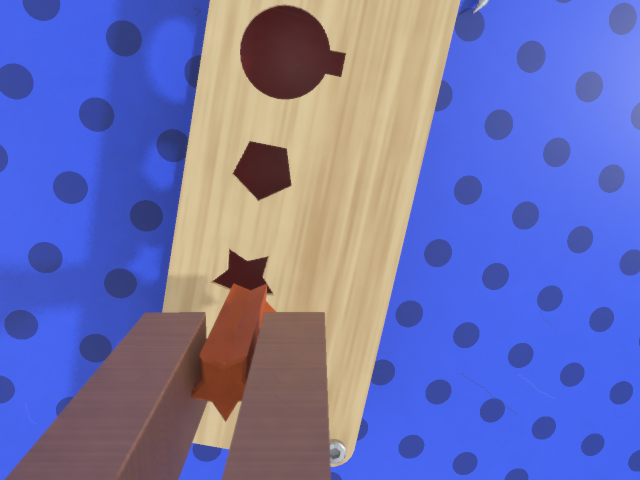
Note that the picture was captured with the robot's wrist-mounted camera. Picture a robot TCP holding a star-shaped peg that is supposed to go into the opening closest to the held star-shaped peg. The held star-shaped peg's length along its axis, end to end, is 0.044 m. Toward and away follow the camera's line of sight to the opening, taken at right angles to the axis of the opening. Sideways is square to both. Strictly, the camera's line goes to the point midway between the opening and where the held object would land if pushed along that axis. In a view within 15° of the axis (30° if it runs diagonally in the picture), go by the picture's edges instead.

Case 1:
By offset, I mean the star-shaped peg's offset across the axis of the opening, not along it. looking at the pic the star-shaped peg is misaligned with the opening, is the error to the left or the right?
to the right
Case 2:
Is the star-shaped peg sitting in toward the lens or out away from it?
out
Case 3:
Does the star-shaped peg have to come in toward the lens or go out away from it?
in
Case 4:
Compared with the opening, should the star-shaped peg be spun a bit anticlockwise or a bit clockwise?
clockwise
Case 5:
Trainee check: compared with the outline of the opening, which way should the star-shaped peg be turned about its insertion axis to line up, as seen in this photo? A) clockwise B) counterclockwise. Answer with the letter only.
A
